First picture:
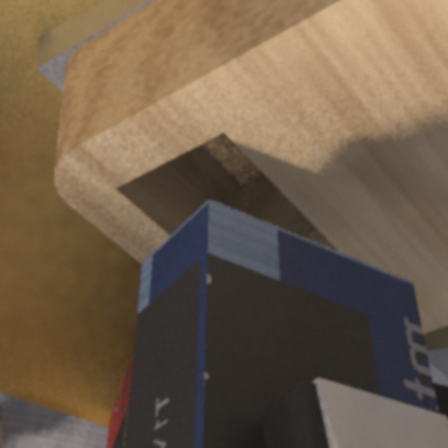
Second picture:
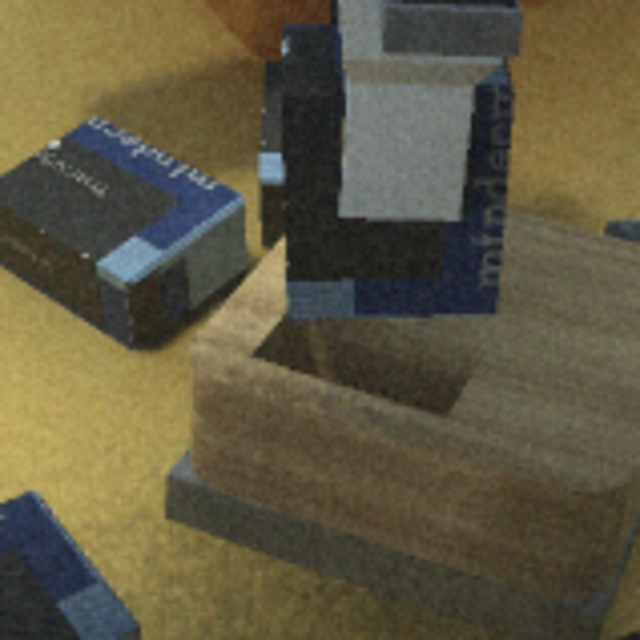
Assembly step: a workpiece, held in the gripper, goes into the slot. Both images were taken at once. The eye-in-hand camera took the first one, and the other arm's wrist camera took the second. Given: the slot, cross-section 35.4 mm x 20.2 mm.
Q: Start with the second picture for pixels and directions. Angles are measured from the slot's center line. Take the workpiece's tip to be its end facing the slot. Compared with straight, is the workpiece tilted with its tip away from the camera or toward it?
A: It's tilted with its tip away from the camera.
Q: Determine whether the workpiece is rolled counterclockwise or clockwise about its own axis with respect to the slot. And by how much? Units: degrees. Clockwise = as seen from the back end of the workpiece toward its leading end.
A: counterclockwise, 25°
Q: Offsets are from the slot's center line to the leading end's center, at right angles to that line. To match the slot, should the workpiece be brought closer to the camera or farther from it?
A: Closer
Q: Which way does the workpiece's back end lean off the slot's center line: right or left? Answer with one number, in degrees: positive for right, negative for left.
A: -3
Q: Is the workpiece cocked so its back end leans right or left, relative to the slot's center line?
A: left
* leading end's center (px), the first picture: [275, 266]
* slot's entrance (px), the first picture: [231, 221]
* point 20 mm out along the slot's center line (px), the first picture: [246, 334]
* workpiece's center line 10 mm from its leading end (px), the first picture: [278, 330]
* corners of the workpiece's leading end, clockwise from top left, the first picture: [151, 256], [211, 199], [402, 277], [329, 324]
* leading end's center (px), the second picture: [389, 283]
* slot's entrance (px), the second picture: [369, 354]
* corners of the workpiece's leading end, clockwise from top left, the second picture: [293, 252], [480, 249], [489, 315], [293, 319]
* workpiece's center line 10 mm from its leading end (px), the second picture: [390, 237]
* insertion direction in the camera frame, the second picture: [-0.08, 0.88, 0.47]
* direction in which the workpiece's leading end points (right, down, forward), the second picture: [-0.03, 0.83, 0.56]
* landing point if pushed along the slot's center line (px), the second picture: [385, 335]
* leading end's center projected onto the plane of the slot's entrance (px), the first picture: [264, 207]
